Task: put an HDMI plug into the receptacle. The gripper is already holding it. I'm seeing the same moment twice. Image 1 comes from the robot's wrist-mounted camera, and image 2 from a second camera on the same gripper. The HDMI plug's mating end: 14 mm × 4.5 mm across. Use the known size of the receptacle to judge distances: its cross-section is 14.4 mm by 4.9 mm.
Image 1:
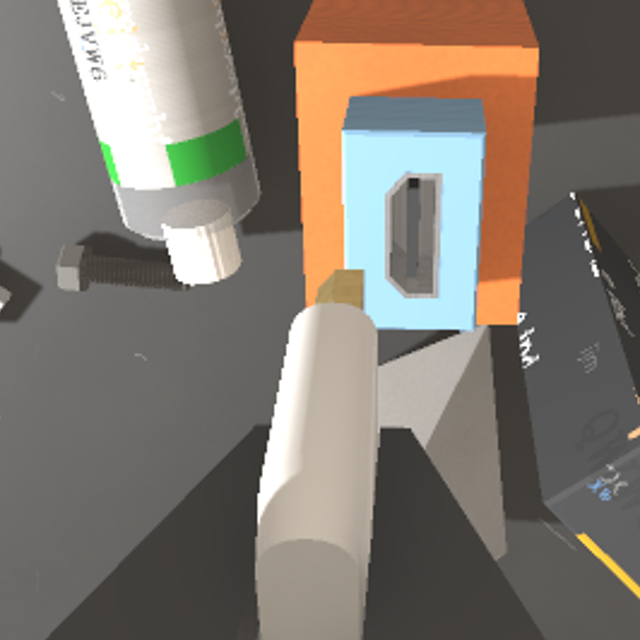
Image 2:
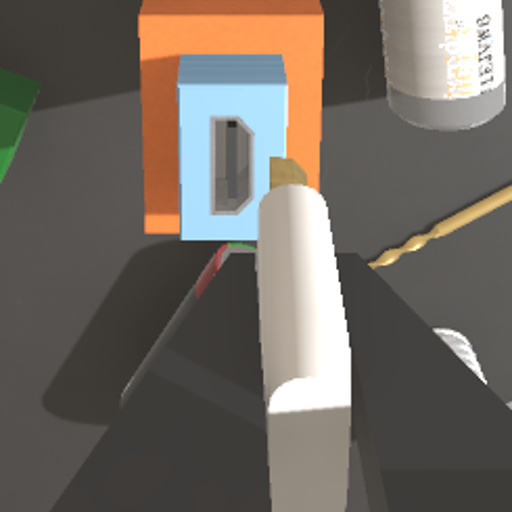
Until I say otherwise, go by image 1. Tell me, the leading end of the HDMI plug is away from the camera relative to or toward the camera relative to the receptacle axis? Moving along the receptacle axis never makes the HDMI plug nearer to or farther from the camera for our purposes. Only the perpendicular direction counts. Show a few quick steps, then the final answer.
Image 1: tip at [341, 329], receptacle at [412, 237]
Image 2: tip at [287, 207], receptacle at [232, 166]
Let g be the gap along the axis, d the offset away from image 1's camera, and s the offset to the right in image 1
s ≈ -6.4 mm
In image 1 it looks 9.4 mm out along the axis: 0.46 g + 0.89 d + 0.06 s = 9.4
In image 2 it looks 5.0 mm out along the axis: 0.5 g - 0.86 d - 0.09 s = 5.0
Solving: g = 14.7 mm, d = 3.4 mm
Answer: away
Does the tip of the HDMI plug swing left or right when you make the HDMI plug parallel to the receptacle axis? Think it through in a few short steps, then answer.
Tip at [341, 329]
30 mm back along its center line: [316, 561]
If it were straight, that would be at [305, 562]
The difference has a component of 11.3 px right
At about 14.18 px/mm, that's 11.3 / 14.18 = 0.8 mm
Its tail end leans asin(0.8 / 30) = 2° that way, so its tip points left
Answer: right
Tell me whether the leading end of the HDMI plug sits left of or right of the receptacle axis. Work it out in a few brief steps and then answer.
Tip at [341, 329], receptacle at [412, 237]
Gap along the axis ≈ 14.7 mm
Pushed straight in, it lands at [353, 258]
Its miss has a component of 56.8 px left
Scale that way ≈ 8.94 px/mm
Offset = 56.8 / 8.94 = 6.4 mm
Answer: left
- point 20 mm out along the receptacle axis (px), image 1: [408, 337]
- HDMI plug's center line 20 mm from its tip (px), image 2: [297, 321]
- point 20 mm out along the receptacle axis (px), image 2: [233, 254]
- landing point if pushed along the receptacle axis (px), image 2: [279, 148]
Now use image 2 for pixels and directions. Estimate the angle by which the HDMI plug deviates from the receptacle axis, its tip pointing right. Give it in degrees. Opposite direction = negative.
2
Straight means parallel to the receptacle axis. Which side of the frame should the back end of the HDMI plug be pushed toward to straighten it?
Right
